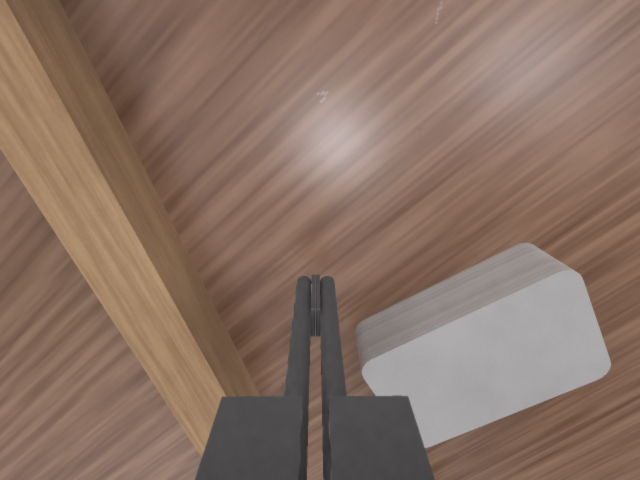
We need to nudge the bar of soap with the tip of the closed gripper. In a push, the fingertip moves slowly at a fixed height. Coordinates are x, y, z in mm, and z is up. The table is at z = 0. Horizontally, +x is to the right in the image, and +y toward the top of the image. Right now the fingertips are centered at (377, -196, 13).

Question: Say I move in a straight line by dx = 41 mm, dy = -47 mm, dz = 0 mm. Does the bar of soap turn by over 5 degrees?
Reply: Yes

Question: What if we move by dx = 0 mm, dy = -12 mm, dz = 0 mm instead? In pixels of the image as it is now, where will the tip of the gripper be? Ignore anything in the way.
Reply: (315, 315)

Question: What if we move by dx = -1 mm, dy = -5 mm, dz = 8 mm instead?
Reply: (312, 313)
